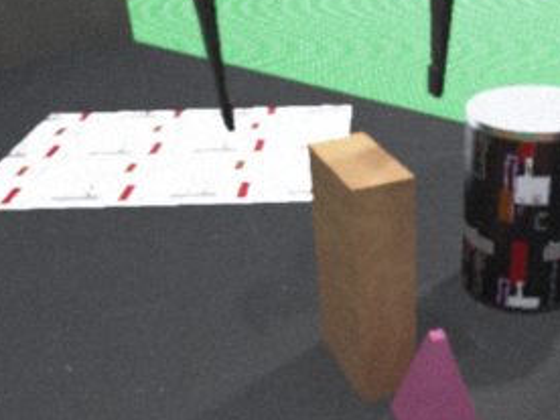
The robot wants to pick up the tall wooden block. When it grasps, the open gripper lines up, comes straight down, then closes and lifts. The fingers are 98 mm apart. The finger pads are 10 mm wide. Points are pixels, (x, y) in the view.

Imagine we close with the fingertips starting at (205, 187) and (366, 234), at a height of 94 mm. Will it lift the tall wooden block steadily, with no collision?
No.
